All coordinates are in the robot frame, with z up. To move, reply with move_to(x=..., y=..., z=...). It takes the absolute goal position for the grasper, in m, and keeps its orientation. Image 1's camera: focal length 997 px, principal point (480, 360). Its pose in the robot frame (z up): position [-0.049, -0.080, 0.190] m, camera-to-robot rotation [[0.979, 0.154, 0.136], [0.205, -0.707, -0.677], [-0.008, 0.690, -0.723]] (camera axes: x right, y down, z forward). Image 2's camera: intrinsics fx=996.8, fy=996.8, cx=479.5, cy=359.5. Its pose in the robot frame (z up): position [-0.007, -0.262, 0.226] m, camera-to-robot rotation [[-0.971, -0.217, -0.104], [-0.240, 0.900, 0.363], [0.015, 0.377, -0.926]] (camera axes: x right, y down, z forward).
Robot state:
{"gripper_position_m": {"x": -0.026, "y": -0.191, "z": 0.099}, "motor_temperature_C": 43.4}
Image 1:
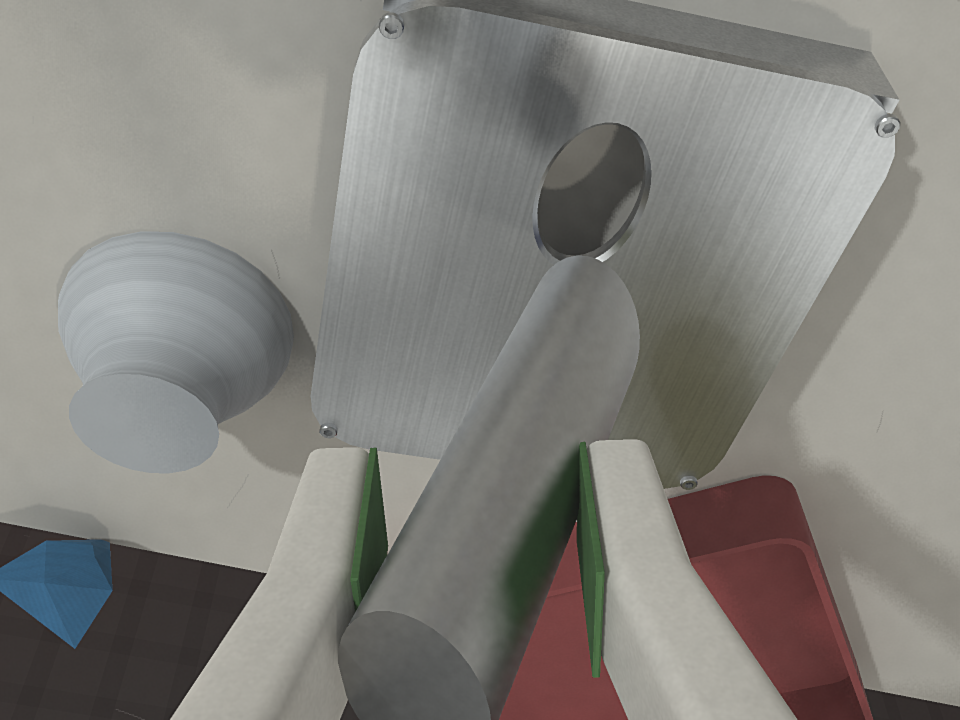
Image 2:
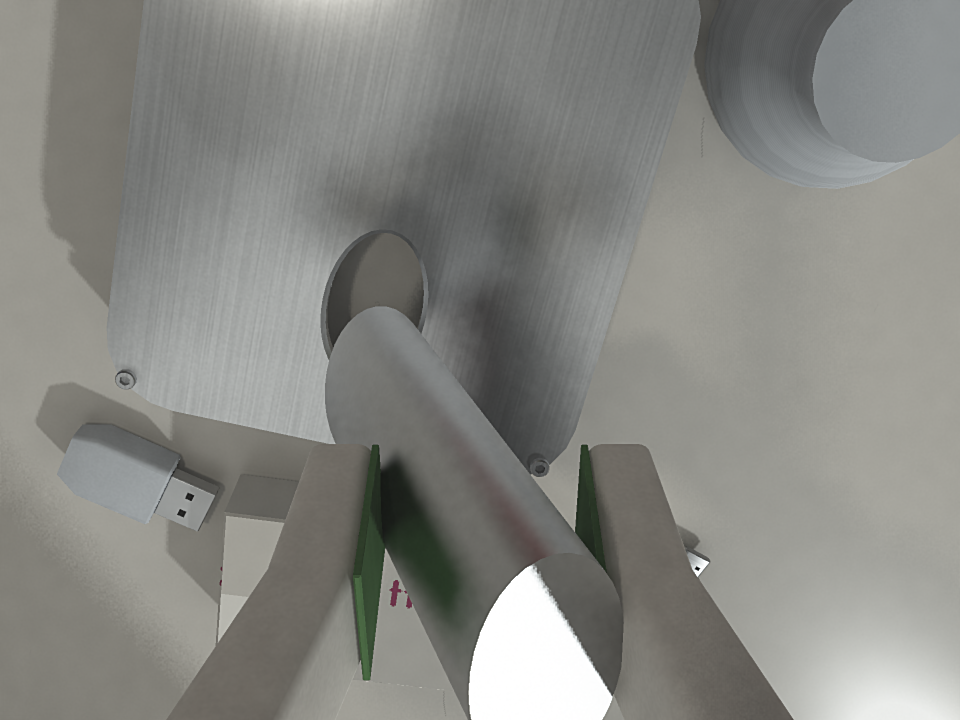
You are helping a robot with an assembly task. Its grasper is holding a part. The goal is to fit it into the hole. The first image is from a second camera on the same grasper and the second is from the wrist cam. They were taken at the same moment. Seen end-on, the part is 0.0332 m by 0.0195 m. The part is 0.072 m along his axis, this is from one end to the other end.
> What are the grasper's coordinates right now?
{"x": -0.026, "y": -0.191, "z": 0.099}

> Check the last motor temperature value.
43.4 C

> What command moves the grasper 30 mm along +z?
move_to(x=-0.026, y=-0.191, z=0.129)
